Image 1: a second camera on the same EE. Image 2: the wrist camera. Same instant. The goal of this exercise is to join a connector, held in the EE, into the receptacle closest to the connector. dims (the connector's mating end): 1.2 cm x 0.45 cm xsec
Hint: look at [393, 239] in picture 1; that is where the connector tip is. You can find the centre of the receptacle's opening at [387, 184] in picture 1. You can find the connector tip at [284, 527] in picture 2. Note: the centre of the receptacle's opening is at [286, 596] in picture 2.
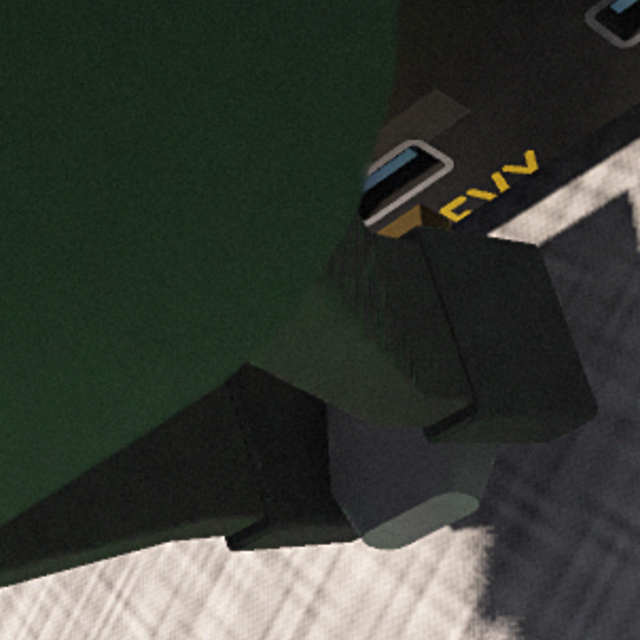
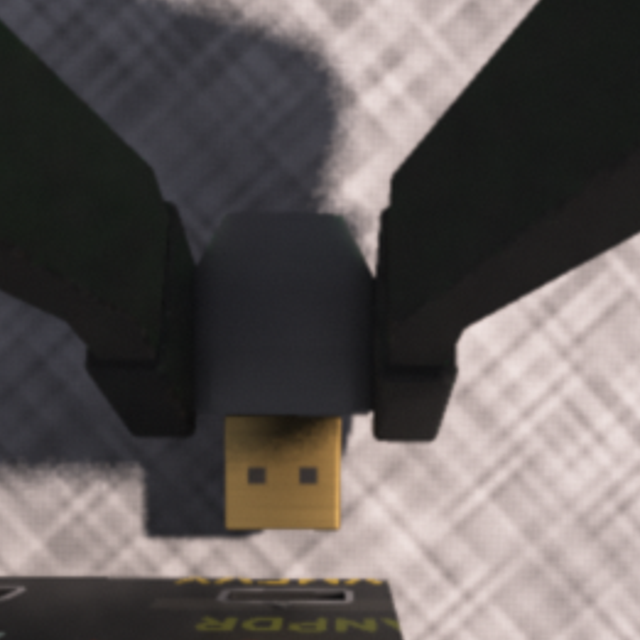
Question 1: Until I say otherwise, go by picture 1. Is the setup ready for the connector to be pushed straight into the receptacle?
Yes. It's lined up and straight, so guide it straight in.
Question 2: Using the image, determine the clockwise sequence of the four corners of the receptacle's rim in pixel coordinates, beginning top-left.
[327, 203], [413, 143], [448, 164], [362, 223]
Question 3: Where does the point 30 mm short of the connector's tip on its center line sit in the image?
[417, 498]
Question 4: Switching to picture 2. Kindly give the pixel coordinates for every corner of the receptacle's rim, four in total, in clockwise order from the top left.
[230, 590], [345, 591], [345, 601], [223, 600]
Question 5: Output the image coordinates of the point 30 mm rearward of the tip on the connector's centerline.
[284, 242]
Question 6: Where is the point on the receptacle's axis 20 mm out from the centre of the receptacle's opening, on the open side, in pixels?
[287, 409]
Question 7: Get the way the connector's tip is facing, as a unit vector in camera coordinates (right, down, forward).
[-0.01, 1.00, 0.07]
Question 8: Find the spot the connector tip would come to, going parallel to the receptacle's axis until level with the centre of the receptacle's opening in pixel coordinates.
[283, 596]
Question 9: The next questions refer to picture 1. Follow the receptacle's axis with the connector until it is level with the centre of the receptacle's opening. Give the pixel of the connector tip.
[388, 182]
